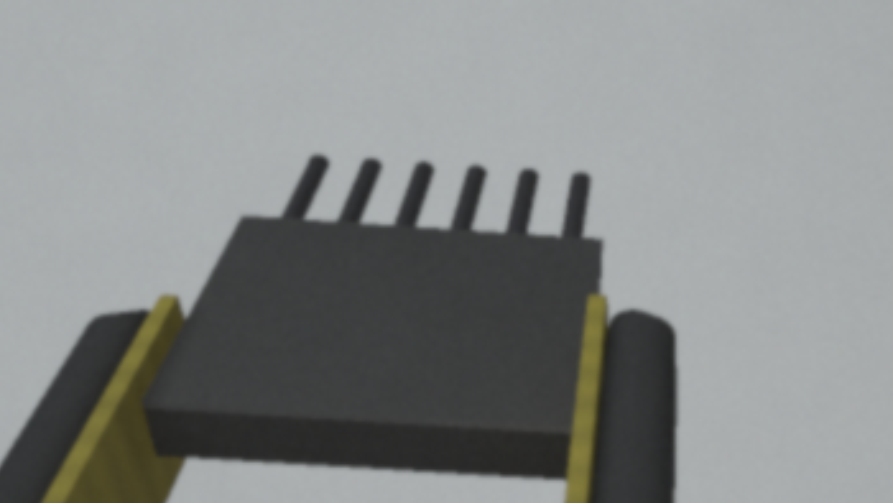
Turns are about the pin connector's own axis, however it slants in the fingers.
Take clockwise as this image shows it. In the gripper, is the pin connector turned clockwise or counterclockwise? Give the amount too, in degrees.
Clockwise, 4.4°

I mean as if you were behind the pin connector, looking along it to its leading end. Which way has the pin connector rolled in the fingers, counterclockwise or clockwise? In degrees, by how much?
Clockwise, 4.4°
